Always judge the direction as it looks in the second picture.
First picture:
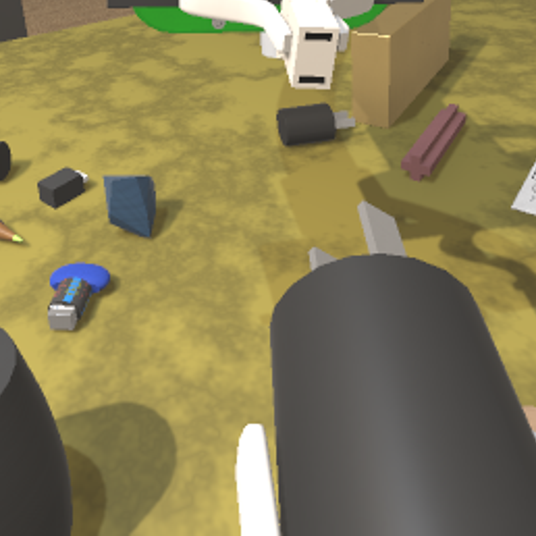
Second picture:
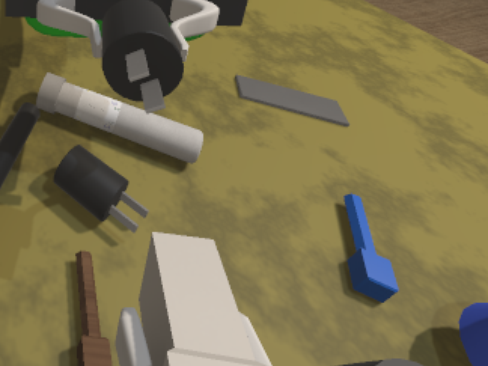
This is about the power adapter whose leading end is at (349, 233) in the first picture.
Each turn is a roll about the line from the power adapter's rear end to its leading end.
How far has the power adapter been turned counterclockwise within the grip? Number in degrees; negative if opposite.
30
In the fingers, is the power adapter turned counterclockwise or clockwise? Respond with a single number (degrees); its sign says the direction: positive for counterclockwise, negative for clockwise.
30
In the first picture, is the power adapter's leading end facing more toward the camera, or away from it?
away
